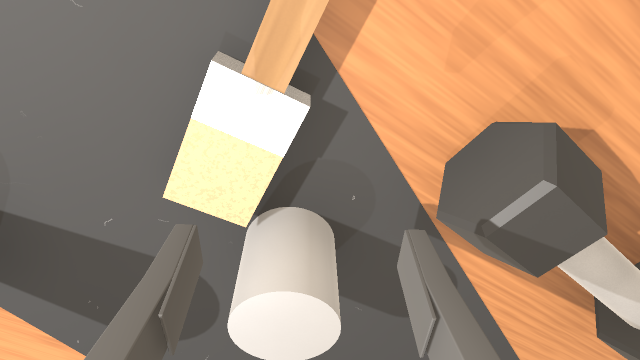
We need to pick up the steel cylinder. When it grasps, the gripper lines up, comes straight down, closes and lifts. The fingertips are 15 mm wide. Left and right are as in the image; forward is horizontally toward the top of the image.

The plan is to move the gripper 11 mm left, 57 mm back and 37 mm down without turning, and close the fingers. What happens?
It's held firmly, and lifts cleanly.

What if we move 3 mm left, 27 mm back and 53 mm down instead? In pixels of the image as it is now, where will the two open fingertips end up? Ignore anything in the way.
(232, 209) and (366, 212)

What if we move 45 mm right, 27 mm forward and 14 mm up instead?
(357, 197) and (609, 204)
